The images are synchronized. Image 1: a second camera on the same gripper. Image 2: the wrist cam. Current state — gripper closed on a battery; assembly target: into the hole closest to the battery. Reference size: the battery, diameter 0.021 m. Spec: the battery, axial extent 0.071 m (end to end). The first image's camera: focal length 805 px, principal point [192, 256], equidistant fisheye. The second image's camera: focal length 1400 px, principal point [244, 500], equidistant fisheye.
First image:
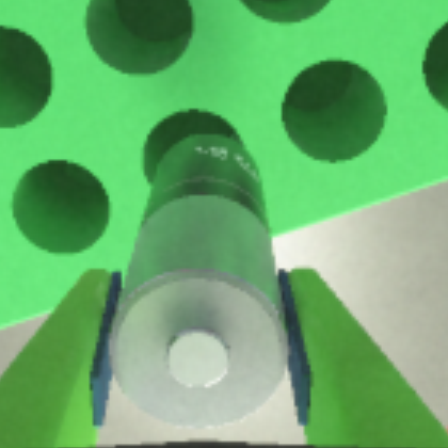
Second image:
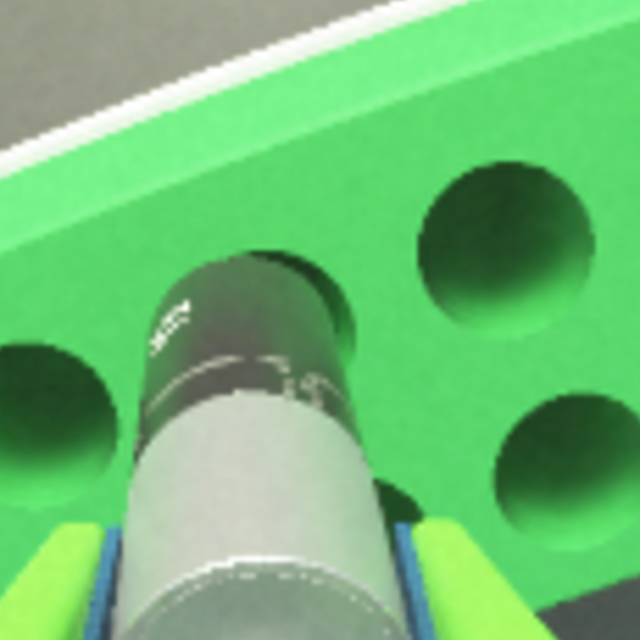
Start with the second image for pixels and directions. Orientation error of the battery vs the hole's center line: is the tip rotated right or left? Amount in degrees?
0°
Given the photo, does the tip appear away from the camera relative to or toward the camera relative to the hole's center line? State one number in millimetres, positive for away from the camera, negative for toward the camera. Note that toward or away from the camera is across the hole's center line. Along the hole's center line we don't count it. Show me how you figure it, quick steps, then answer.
The second image: tip at [241, 345], hole at [265, 338]
The first image: tip at [207, 185], hole at [194, 160]
Let g be the gap along the axis, d the offset away from the second image's camera, and s the offset to the right in the second image
s ≈ -2.8 mm
In the second image it looks 0.5 mm out along the axis: 0.29 g + 0.96 d + 0.03 s = 0.5
In the first image it looks 4.6 mm out along the axis: 0.29 g - 0.93 d + 0.22 s = 4.6
Solving: g = 10.1 mm, d = -2.5 mm
=> -2.5
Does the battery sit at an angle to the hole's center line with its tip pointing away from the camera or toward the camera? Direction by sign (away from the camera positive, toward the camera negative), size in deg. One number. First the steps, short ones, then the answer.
Tip at [241, 345]
50 mm back along its center line: [255, 556]
If it were straight, that would be at [257, 533]
The difference has a component of 23.6 px away from the camera
At about 11.48 px/mm, that's 23.6 / 11.48 = 2.1 mm
Its rear end leans asin(2.1 / 50) = 2° that way, so its tip points toward the camera
=> -2
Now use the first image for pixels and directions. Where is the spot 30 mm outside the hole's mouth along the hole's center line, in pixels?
[187, 210]
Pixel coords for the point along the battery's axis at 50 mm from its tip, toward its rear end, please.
[202, 286]
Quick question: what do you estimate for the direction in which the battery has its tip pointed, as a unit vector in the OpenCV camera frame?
[0.03, -0.36, 0.93]
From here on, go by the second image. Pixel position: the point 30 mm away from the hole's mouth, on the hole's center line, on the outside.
[277, 425]
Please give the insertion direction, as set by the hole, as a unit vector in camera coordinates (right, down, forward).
[-0.03, -0.40, 0.92]
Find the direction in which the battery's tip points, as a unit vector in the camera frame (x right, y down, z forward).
[-0.02, -0.43, 0.90]
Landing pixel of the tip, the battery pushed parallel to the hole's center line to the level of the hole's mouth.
[239, 321]
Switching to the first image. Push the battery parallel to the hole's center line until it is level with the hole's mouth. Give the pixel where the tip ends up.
[208, 170]
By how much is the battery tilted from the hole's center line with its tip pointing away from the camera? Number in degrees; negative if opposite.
+2
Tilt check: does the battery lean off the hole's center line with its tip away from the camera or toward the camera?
away
